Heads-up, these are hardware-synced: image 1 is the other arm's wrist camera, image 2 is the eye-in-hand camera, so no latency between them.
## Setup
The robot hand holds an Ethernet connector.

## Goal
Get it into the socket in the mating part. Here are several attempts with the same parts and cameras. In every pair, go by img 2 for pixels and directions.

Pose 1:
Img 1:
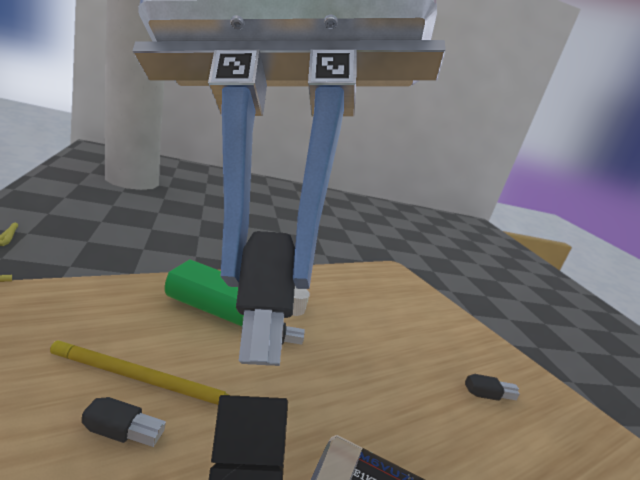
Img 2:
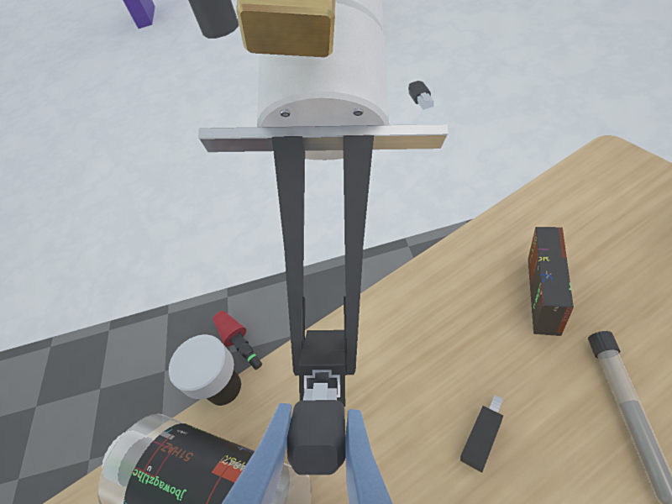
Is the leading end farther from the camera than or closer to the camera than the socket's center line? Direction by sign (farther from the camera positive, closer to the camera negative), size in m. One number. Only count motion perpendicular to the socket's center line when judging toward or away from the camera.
0.0000

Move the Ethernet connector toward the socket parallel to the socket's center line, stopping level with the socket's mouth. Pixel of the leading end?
(322, 386)

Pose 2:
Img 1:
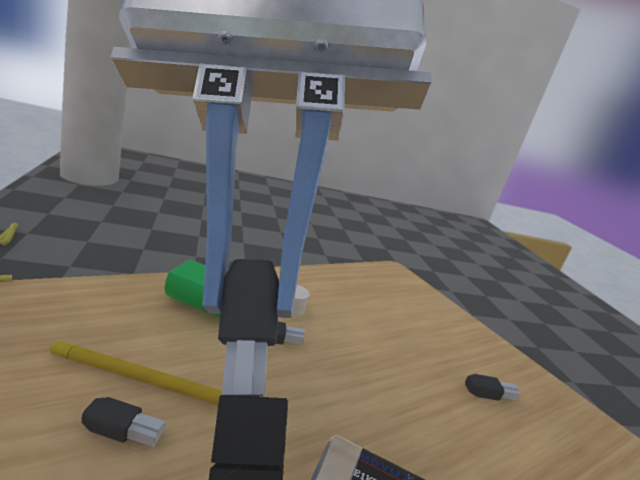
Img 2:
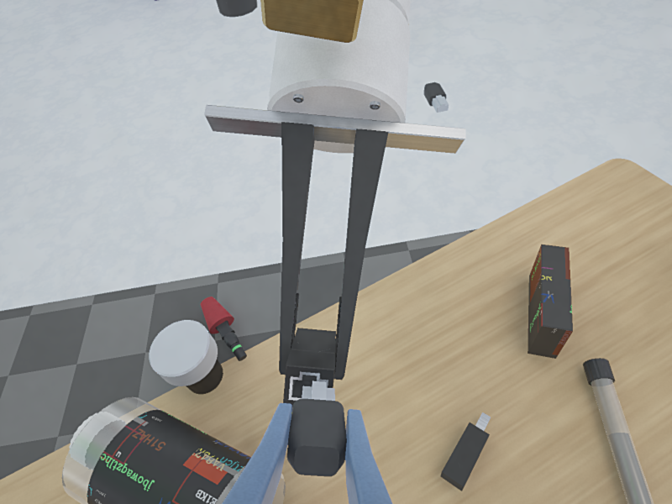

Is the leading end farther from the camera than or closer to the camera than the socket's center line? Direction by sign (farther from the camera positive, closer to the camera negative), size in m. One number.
+0.0015

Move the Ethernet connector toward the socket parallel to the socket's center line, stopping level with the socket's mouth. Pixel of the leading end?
(318, 394)

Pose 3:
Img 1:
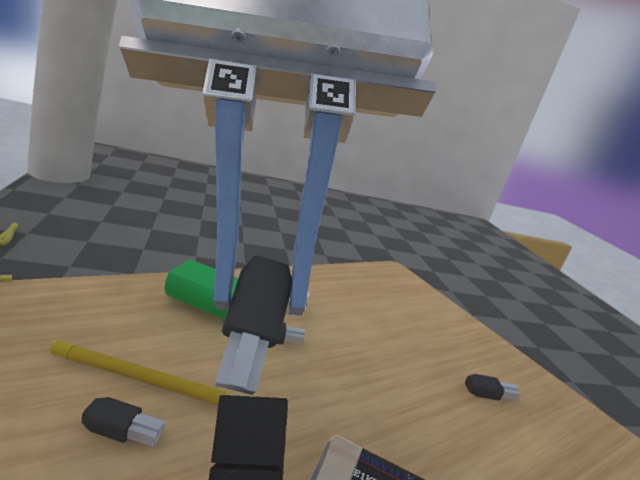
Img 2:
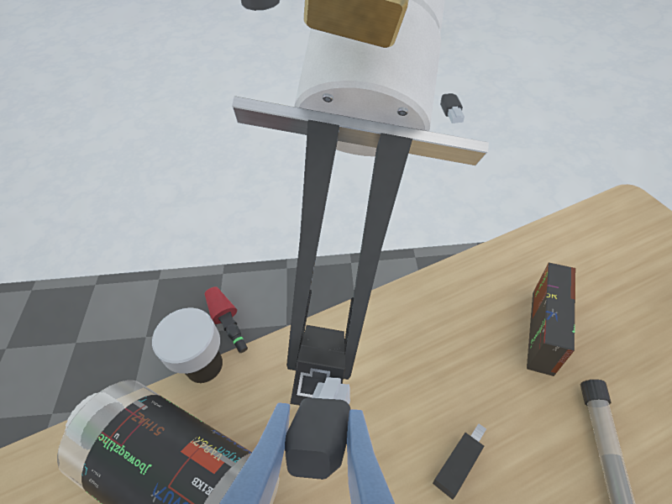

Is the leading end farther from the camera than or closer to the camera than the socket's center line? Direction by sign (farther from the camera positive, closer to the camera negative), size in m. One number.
+0.0004

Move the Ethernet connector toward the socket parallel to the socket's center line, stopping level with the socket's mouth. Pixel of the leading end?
(334, 388)

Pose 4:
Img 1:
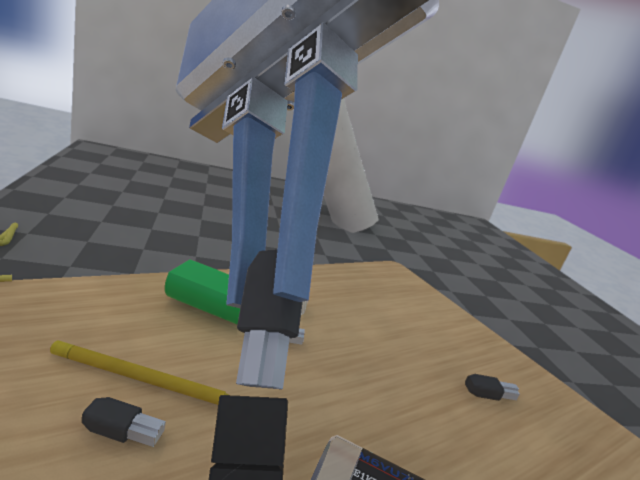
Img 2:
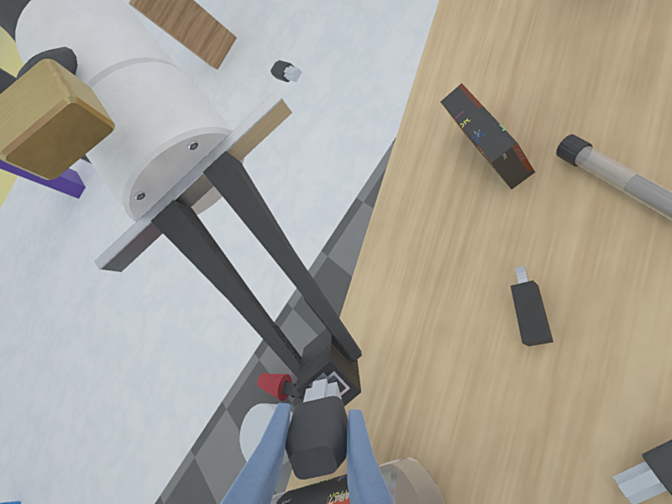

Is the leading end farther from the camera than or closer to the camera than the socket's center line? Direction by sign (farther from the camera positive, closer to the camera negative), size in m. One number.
-0.0006

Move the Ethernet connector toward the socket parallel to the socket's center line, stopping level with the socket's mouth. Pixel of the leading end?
(324, 389)

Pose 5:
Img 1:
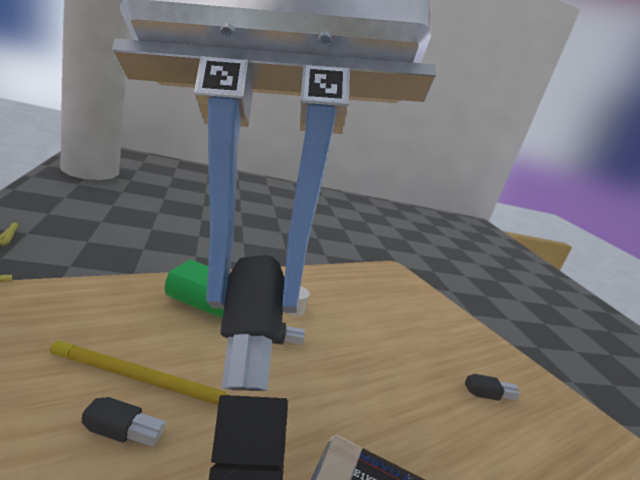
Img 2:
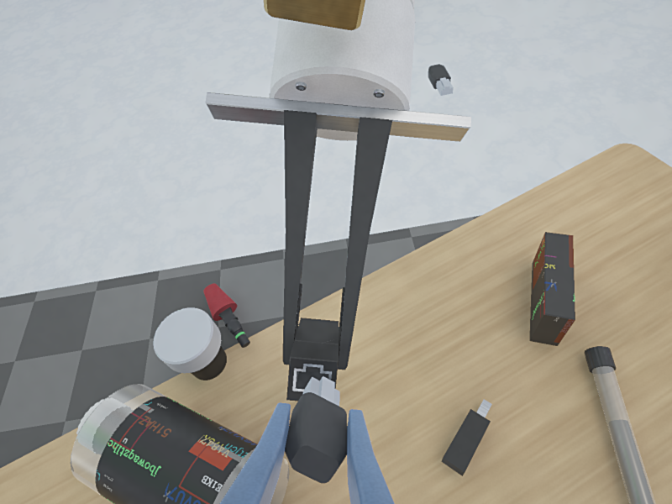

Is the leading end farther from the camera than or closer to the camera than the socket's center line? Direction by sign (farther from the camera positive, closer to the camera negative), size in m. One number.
+0.0023

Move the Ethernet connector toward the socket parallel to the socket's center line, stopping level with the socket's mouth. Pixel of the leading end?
(321, 388)

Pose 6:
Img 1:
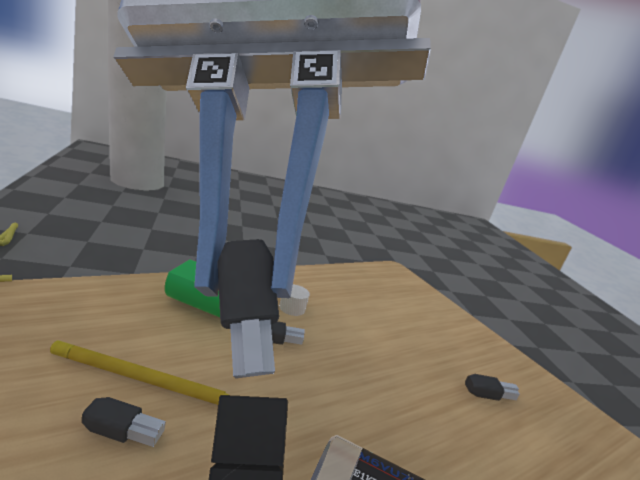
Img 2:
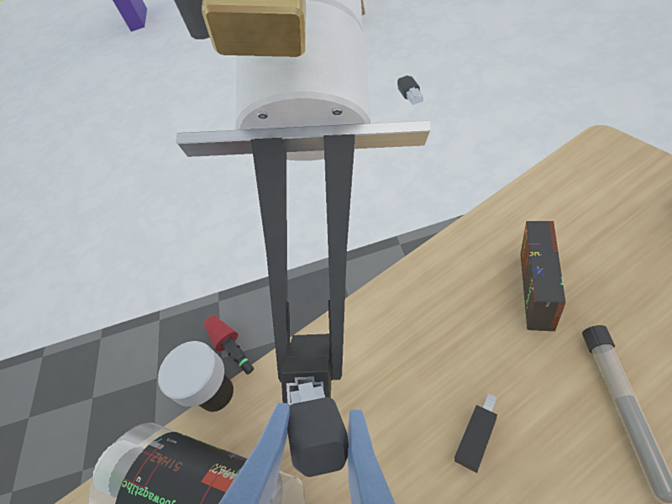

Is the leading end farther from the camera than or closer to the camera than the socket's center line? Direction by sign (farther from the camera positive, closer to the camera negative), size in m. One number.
-0.0015

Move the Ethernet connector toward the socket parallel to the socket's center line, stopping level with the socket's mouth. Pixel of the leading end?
(308, 390)
